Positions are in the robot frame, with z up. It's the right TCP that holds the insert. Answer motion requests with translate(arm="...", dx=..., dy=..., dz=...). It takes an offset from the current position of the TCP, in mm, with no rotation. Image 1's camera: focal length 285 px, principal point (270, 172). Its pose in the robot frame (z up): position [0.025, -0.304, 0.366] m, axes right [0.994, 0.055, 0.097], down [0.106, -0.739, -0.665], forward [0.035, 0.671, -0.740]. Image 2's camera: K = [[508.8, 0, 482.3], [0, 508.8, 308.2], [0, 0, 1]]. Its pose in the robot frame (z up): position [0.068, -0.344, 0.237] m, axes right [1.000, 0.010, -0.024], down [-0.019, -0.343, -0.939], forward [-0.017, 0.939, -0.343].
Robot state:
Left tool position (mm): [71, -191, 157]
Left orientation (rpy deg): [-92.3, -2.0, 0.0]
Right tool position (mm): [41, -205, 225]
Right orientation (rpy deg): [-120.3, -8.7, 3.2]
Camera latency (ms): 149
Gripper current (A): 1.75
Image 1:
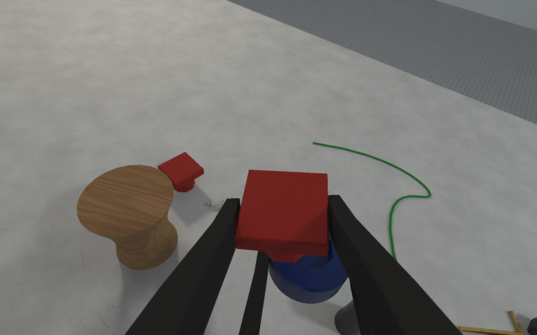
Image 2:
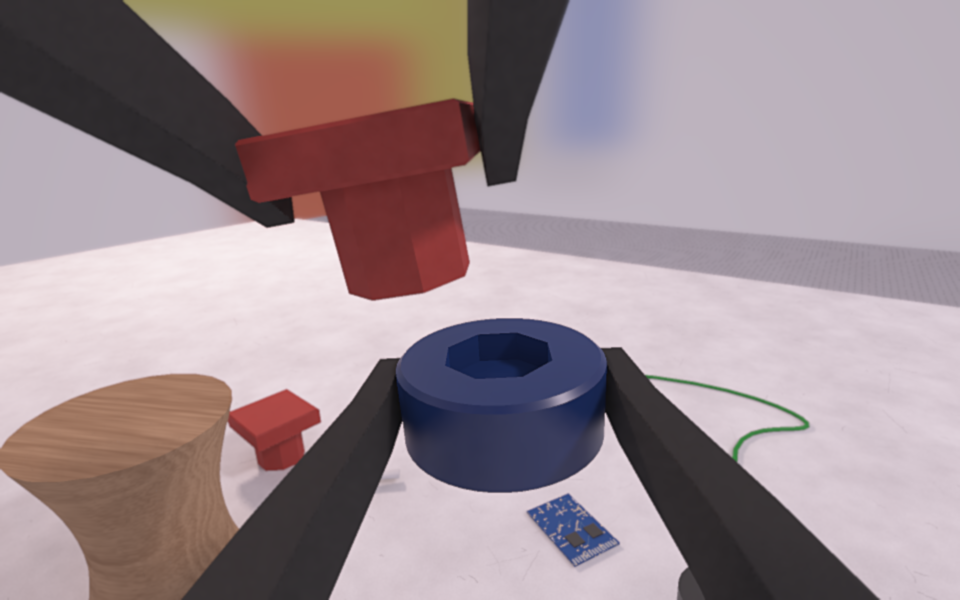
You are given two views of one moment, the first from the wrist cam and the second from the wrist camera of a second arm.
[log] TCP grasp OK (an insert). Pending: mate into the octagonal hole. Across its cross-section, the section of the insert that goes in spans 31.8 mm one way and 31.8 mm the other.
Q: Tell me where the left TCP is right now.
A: [71, -191, 157]
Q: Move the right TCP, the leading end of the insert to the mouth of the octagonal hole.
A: translate(arm="right", dx=24, dy=11, dz=-28)
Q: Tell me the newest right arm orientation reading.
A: [-120.3, -8.7, 3.2]
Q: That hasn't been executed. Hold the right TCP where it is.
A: translate(arm="right", dx=0, dy=0, dz=0)
